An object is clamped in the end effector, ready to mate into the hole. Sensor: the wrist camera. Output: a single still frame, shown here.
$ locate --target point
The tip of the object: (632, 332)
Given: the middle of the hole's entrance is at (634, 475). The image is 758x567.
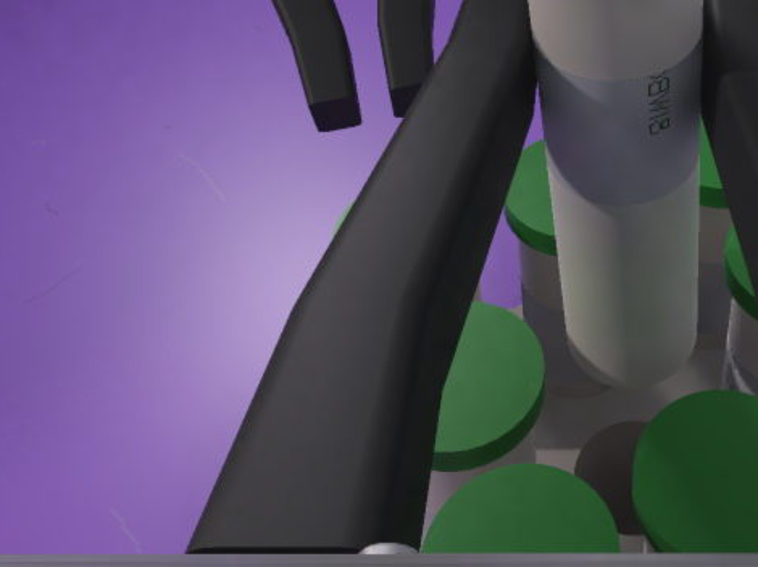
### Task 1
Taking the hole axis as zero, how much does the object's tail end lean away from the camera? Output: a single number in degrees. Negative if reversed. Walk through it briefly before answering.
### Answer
Tip at (632, 332)
50 mm back along its center line: (623, 150)
If it were straight, that would be at (638, 142)
The difference has a component of 8.4 px toward the camera
At about 4.32 px/mm, that's 8.4 / 4.32 = 1.9 mm
Its tail end leans asin(1.9 / 50) = 2° that way, so its tip points away from the camera
=> -2

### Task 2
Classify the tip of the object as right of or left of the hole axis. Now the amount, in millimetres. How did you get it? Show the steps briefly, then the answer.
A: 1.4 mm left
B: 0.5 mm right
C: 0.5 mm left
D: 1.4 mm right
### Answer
Tip at (632, 332), hole at (634, 475)
Gap along the axis ≈ 46.7 mm
Pushed straight in, it lands at (627, 465)
Its miss has a component of 6.4 px left
Scale that way ≈ 4.61 px/mm
Offset = 6.4 / 4.61 = 1.4 mm
=> A

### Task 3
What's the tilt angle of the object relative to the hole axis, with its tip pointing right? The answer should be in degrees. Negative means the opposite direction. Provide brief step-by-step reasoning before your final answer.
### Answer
Tip at (632, 332)
50 mm back along its center line: (623, 150)
If it were straight, that would be at (638, 142)
The difference has a component of 14.4 px left
At about 6.18 px/mm, that's 14.4 / 6.18 = 2.3 mm
Its tail end leans asin(2.3 / 50) = 3° that way, so its tip points right
=> 3

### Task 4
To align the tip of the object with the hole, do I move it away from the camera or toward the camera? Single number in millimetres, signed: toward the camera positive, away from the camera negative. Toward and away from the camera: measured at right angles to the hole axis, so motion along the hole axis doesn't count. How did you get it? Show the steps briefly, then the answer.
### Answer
Tip at (632, 332), hole at (634, 475)
Gap along the axis ≈ 46.7 mm
Pushed straight in, it lands at (627, 465)
Its miss has a component of 10.4 px away from the camera
Scale that way ≈ 4.37 px/mm
Offset = 10.4 / 4.37 = 2.4 mm
=> 2.4

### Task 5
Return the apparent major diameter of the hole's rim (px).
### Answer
120

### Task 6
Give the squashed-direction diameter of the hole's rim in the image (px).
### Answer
114

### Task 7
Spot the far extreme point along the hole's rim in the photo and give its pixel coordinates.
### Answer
(635, 420)

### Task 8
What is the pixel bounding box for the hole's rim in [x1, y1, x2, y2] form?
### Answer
[573, 420, 694, 535]

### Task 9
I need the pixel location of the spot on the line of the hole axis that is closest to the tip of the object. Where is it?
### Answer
(639, 343)
